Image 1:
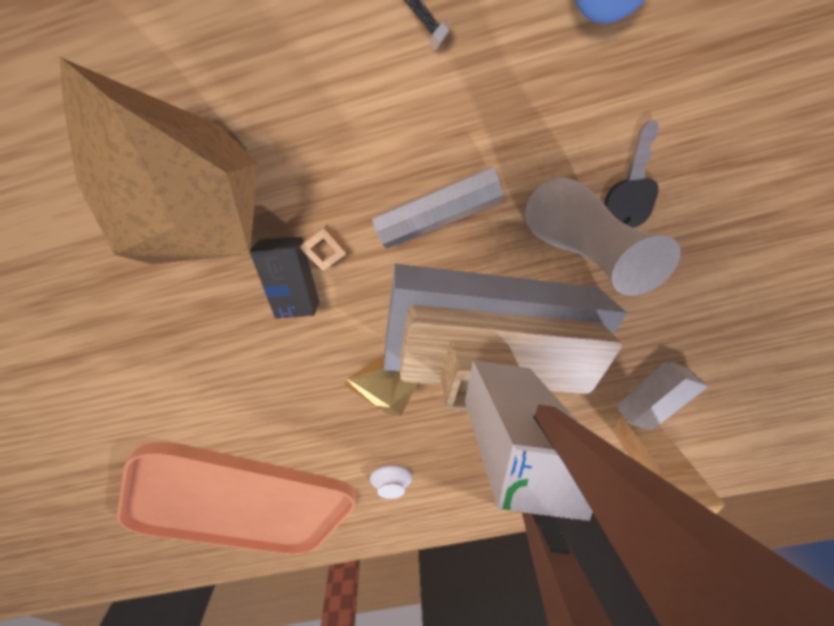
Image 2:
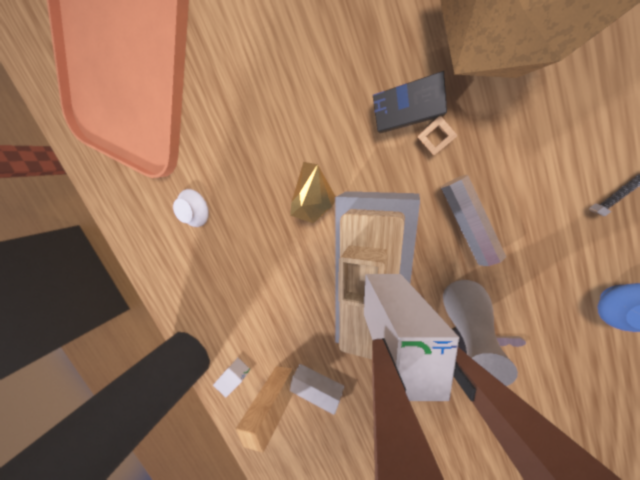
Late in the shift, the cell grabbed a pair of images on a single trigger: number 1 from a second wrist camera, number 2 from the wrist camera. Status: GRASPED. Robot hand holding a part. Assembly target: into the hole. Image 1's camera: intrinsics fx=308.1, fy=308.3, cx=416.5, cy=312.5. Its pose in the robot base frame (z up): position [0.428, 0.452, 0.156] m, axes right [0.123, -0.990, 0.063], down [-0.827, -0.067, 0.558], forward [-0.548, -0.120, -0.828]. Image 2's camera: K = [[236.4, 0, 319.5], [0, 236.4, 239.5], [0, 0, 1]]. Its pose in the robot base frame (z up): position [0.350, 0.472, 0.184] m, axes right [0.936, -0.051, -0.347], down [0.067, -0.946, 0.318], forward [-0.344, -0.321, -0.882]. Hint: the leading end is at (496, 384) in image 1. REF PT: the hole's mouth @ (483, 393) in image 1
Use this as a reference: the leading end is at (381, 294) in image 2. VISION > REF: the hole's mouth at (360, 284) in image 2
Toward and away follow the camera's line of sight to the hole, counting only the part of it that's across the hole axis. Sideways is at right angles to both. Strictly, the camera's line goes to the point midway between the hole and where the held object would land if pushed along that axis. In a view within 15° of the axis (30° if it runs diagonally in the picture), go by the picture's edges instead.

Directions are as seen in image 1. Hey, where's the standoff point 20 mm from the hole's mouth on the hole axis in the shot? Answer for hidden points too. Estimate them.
(496, 432)
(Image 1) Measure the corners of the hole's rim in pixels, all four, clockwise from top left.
(463, 376), (516, 380), (502, 408), (453, 405)
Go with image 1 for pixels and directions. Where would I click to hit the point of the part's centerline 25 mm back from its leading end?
(515, 418)
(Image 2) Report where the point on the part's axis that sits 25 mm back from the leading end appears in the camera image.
(396, 320)
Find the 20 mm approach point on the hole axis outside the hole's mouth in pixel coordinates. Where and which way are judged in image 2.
(352, 303)
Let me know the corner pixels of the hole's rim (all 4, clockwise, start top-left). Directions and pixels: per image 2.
(344, 263), (378, 267), (375, 305), (343, 299)
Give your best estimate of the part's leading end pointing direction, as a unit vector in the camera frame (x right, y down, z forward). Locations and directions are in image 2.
[0.00, -0.22, 0.97]
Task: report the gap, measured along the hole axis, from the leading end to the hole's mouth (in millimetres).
6.4
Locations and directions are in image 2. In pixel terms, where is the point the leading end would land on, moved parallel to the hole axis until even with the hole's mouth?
(383, 288)
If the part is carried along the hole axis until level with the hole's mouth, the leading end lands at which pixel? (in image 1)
(492, 372)
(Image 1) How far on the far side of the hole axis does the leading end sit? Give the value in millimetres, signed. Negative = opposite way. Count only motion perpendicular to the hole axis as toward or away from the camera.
-11.1
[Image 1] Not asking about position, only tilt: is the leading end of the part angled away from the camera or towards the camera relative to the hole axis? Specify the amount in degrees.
21 degrees away
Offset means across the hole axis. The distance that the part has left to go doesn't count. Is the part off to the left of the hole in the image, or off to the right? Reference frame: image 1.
It's off to the right.
